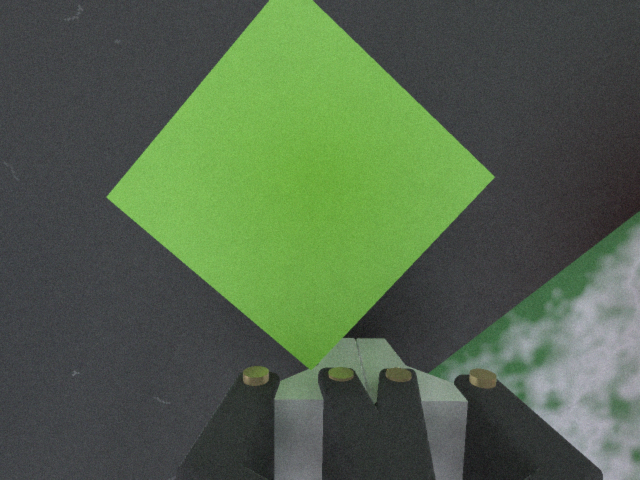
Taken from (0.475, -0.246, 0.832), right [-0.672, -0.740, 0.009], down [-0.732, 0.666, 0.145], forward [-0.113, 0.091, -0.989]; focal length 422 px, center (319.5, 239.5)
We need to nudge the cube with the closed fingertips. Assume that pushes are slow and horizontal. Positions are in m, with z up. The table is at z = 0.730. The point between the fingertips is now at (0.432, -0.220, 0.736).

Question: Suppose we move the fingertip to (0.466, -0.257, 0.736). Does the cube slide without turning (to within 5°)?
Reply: No

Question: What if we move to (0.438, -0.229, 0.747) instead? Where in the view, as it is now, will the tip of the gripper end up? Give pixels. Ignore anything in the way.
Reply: (373, 360)
